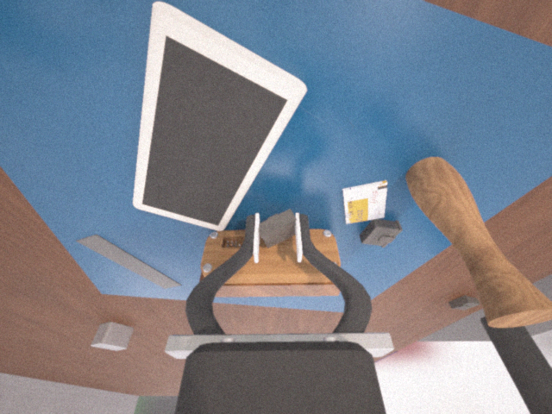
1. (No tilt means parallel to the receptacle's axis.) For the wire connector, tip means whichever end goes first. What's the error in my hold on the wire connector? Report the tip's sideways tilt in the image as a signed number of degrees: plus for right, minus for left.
8.6°
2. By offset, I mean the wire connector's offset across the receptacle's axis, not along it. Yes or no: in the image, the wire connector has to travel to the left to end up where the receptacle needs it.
Yes
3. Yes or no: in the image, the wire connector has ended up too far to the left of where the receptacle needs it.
No
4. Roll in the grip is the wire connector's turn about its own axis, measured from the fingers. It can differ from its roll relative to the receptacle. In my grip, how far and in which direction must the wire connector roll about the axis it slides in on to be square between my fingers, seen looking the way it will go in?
24.6° clockwise
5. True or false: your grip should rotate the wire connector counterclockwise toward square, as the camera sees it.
False
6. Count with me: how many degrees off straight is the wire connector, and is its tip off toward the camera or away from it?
8.3 degrees, away from the camera.
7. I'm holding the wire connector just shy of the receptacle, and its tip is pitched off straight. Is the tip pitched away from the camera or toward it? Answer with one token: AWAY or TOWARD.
AWAY
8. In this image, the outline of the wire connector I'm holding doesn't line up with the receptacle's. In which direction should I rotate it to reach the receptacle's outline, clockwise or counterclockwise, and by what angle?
Clockwise, 24.0°.
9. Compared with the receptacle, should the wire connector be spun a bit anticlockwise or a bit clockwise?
clockwise
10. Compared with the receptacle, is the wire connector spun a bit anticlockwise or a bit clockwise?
anticlockwise
